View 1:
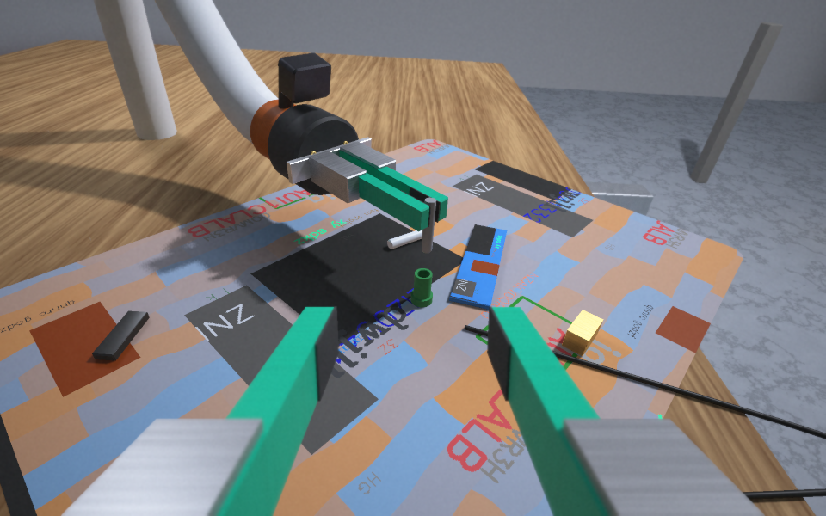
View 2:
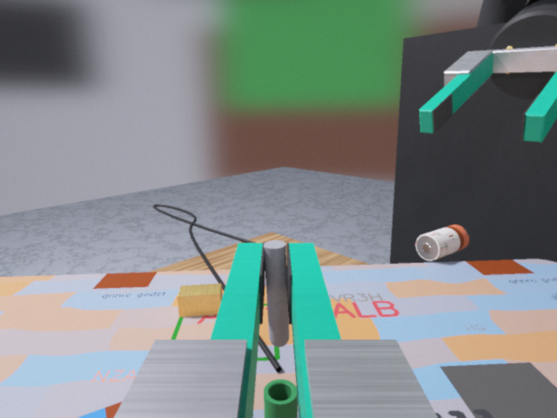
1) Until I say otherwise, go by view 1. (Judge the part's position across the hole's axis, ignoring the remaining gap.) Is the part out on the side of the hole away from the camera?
No

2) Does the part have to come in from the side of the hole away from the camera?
No

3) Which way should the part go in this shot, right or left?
It should go left.

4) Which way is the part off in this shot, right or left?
It's off to the right.

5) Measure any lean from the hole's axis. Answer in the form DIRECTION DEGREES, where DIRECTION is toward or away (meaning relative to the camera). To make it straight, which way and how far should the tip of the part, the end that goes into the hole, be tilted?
away 2.1

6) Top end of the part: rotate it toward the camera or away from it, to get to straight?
Toward

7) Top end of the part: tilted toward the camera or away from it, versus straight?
Away
